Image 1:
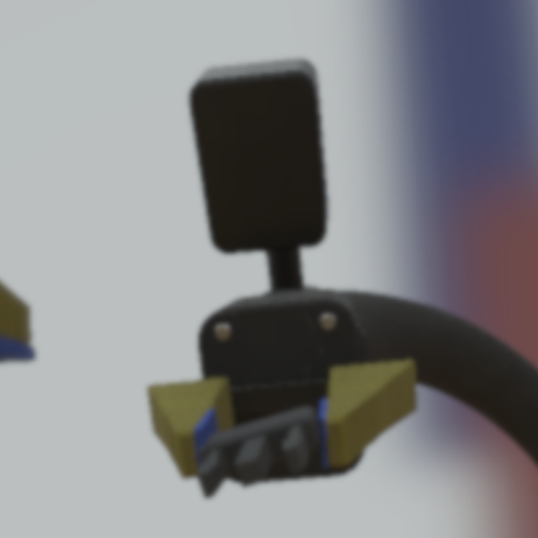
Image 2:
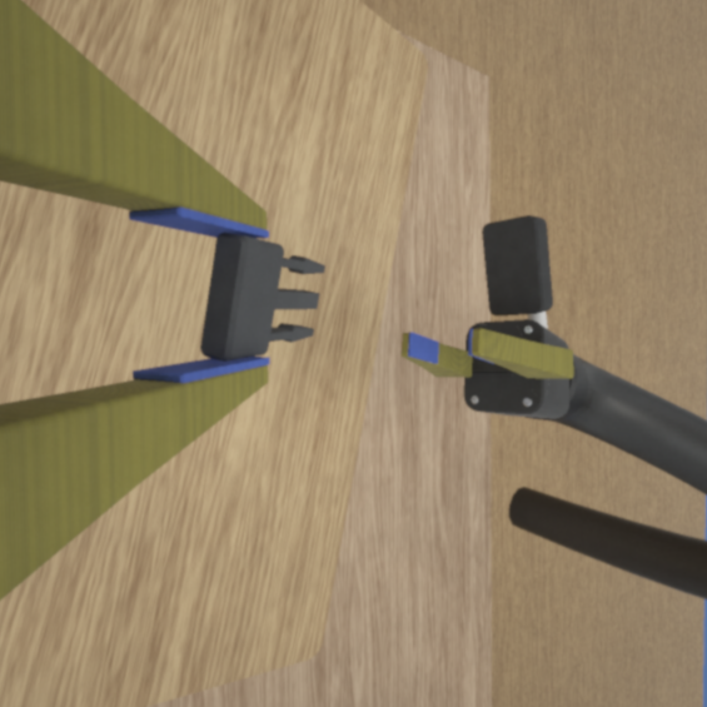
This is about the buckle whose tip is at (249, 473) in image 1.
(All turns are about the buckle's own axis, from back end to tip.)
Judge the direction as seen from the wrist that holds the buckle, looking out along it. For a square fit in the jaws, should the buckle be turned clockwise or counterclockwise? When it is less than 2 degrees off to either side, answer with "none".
counterclockwise

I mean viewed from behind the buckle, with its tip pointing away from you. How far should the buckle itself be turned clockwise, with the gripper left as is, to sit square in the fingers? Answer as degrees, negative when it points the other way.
-11.3

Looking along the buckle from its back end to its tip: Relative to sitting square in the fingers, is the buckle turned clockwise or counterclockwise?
clockwise

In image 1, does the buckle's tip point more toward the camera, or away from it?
toward

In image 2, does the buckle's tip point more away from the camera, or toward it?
away

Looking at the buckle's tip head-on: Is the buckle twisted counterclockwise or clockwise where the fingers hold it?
counterclockwise
